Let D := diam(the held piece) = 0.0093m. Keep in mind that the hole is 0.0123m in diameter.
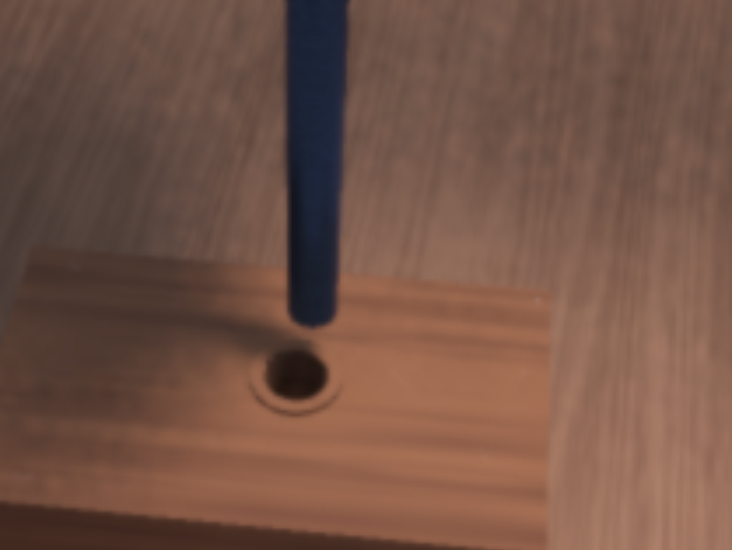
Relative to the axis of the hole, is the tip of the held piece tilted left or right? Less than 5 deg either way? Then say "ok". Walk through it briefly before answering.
Tip at (312, 309)
50 mm back along its center line: (315, 97)
If it were straight, that would be at (315, 95)
The difference has a component of 0.2 px left
At about 6.48 px/mm, that's 0.2 / 6.48 = 0.0 mm
Its top leans asin(0.0 / 50) = 0° that way
=> ok
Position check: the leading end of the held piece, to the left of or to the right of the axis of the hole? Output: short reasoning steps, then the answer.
Tip at (312, 309), hole at (296, 374)
Gap along the axis ≈ 14.6 mm
Pushed straight in, it lands at (311, 358)
Its miss has a component of 15.7 px right
Scale that way ≈ 5.18 px/mm
Offset = 15.7 / 5.18 = 3.0 mm
=> right
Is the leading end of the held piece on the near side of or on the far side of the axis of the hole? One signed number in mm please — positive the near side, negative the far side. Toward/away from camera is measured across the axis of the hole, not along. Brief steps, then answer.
Tip at (312, 309), hole at (296, 374)
Gap along the axis ≈ 14.6 mm
Pushed straight in, it lands at (311, 358)
Its miss has a component of 15.4 px to the far side
Scale that way ≈ 4.06 px/mm
Offset = 15.4 / 4.06 = 3.8 mm
=> -3.8
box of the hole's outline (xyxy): [264, 349, 328, 399]
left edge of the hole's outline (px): (264, 374)
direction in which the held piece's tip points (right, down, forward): [0.00, 0.56, 0.83]
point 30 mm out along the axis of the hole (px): (296, 267)
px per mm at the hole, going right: 5.2
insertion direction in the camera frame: [0.00, 0.57, 0.82]
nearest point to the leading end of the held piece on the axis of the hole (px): (296, 324)
